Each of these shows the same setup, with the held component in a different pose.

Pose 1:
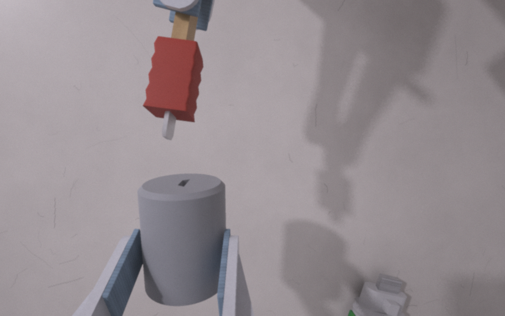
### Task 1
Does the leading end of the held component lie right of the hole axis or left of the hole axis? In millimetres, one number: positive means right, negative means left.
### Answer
-5.3
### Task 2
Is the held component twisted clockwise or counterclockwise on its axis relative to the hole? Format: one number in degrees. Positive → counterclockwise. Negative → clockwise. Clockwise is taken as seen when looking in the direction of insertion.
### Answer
1
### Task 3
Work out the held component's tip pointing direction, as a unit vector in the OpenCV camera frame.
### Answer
[-0.13, 0.98, -0.13]

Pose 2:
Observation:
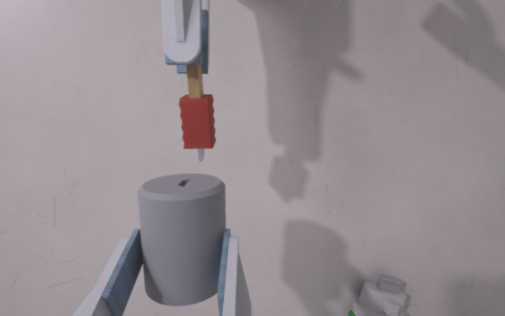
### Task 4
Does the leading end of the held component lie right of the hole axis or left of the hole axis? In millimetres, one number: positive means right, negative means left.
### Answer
8.5
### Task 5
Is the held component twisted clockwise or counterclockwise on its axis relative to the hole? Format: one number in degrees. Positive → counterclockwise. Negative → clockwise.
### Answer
0
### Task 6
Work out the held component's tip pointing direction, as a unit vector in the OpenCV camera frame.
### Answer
[0.01, 0.94, 0.35]

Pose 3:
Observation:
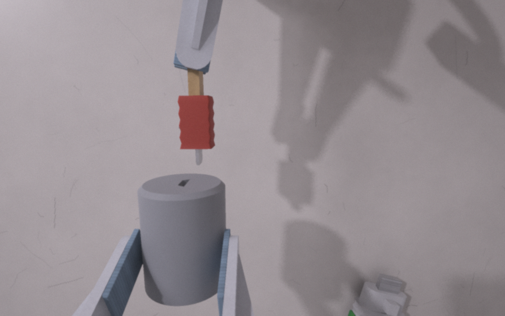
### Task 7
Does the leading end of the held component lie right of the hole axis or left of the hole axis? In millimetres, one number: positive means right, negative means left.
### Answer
7.1
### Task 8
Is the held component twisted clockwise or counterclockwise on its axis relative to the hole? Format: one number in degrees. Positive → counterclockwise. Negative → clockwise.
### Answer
0
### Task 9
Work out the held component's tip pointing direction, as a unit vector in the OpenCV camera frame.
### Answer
[0.01, 0.99, 0.17]

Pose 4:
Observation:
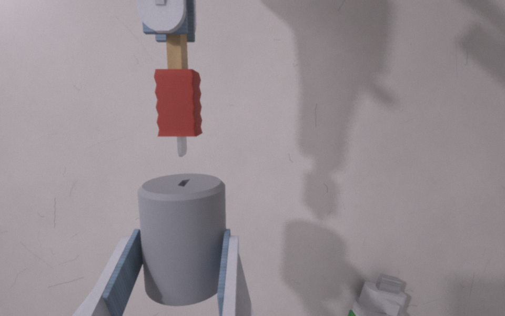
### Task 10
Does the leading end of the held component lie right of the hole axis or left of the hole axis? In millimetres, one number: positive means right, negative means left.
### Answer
0.0
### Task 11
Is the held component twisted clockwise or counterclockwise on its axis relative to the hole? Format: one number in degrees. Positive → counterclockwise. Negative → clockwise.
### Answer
0
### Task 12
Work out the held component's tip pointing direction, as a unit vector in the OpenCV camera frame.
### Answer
[0.00, 0.98, 0.18]

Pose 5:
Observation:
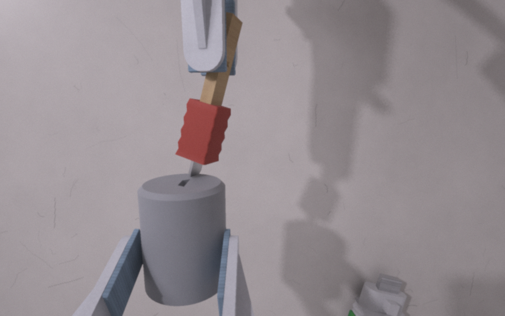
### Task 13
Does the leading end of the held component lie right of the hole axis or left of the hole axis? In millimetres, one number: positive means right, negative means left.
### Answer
4.2
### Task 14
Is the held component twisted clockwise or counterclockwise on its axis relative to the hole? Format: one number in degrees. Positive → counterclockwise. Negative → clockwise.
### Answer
-19
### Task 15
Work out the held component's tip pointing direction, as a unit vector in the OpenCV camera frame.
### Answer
[-0.27, 0.94, 0.21]
